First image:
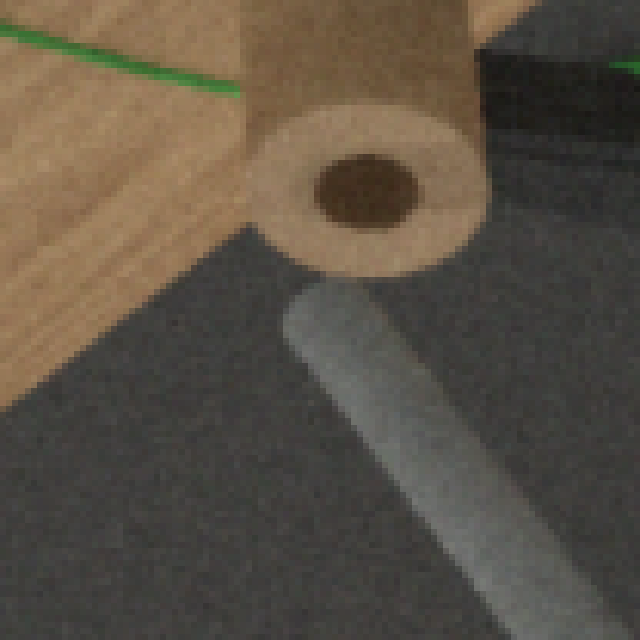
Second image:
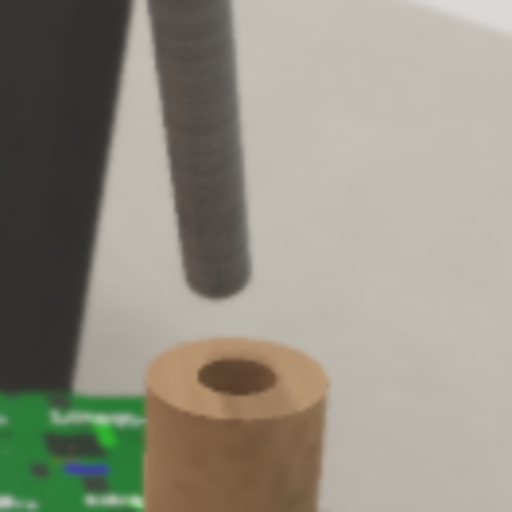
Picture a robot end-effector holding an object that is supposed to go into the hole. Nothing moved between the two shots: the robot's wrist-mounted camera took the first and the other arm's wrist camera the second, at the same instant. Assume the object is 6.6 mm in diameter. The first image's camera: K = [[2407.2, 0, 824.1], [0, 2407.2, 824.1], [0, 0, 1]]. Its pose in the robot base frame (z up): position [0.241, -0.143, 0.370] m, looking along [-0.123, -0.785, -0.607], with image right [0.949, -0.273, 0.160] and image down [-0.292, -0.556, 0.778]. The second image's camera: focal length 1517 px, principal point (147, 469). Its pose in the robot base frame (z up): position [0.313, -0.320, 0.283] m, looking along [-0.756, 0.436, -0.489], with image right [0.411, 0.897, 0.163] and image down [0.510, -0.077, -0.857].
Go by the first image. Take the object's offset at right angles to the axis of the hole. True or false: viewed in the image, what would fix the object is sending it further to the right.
True
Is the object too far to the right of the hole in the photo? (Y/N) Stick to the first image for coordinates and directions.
N
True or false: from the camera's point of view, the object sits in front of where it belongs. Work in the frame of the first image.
False
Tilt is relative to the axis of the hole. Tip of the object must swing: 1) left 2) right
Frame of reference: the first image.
2
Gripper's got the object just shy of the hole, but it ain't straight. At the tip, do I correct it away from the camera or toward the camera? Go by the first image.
Away
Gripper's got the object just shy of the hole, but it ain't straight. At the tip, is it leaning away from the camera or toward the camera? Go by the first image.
Toward
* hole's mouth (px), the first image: (367, 193)
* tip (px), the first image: (321, 307)
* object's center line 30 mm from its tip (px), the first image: (560, 621)
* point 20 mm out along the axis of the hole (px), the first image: (382, 404)
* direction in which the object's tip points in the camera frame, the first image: [-0.60, -0.77, 0.20]
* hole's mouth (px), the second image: (237, 376)
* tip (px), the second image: (218, 272)
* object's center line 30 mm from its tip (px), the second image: (194, 44)
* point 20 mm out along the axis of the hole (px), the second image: (247, 178)
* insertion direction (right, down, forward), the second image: [-0.02, 0.86, 0.50]
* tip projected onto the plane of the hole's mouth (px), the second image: (214, 359)
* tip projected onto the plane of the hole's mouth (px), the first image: (316, 213)
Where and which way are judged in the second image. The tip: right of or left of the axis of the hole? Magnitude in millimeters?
left, 2.3 mm
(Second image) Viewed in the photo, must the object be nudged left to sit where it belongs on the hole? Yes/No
No
